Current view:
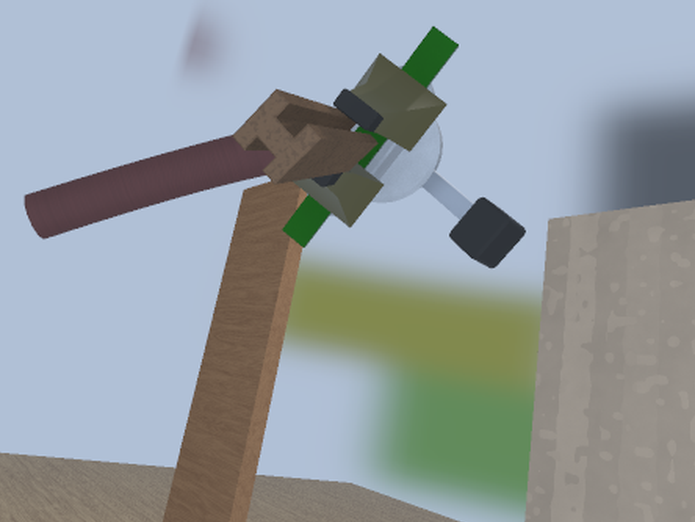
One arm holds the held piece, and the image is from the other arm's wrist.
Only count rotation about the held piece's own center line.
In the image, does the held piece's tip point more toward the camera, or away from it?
Toward

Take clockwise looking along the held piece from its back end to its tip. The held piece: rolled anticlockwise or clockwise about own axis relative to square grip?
Anticlockwise

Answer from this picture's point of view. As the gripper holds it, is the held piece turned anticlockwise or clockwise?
Clockwise

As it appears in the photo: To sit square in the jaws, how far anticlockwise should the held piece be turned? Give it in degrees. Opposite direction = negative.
10

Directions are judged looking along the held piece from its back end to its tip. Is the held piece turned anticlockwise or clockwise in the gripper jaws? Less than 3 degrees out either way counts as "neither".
Anticlockwise
